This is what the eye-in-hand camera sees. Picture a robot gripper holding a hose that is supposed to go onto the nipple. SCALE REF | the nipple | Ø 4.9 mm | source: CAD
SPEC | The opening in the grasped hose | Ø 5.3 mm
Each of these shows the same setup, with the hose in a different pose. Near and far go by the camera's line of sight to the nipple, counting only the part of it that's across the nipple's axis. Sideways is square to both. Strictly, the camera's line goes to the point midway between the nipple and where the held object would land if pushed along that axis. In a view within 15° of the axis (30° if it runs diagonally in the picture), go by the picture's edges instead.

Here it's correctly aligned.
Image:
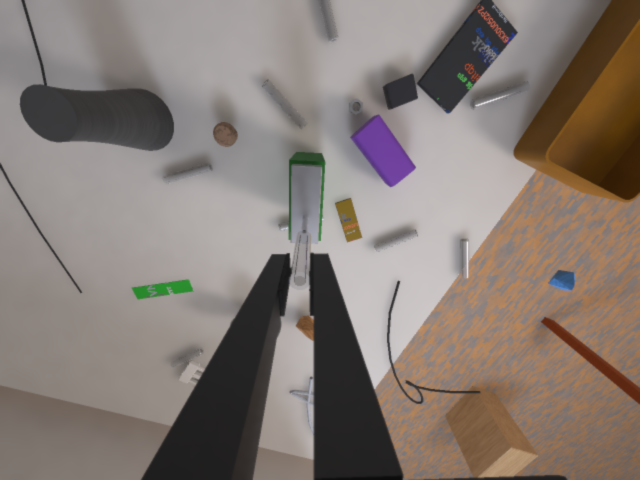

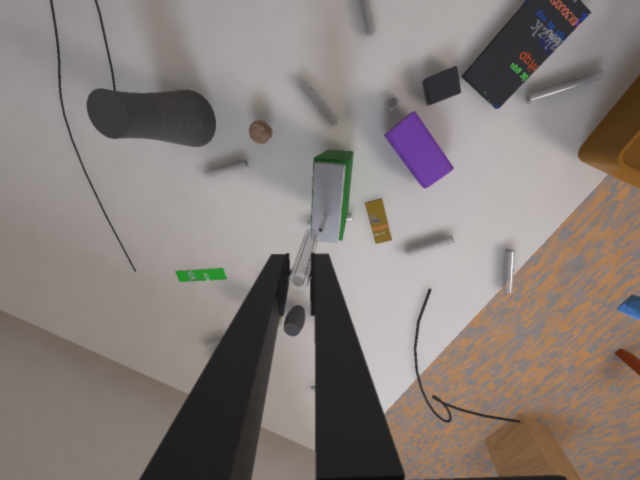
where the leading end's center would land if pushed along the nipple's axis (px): x=314, y=229
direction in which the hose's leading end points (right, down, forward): [0.09, -0.41, 0.91]
